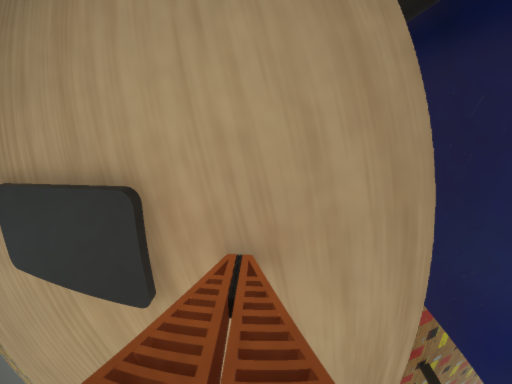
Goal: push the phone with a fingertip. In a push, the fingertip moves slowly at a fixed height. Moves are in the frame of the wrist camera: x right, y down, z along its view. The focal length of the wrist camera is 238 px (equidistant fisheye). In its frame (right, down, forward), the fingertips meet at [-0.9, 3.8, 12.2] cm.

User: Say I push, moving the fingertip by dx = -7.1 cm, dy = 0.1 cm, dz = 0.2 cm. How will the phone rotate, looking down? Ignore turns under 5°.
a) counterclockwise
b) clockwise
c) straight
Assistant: c

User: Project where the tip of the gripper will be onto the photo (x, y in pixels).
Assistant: [123, 257]
